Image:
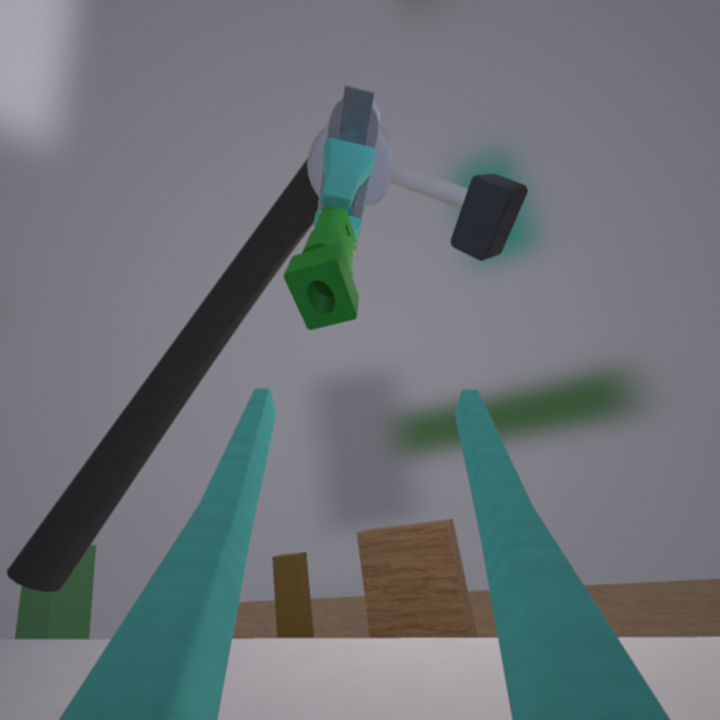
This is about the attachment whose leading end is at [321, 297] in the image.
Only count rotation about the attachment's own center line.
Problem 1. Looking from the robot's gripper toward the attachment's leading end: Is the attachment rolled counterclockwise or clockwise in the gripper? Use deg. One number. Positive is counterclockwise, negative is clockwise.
-29
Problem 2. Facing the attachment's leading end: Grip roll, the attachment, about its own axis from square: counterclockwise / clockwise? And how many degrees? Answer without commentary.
Counterclockwise, 29°
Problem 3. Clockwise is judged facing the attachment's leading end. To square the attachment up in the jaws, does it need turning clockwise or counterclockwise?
Clockwise
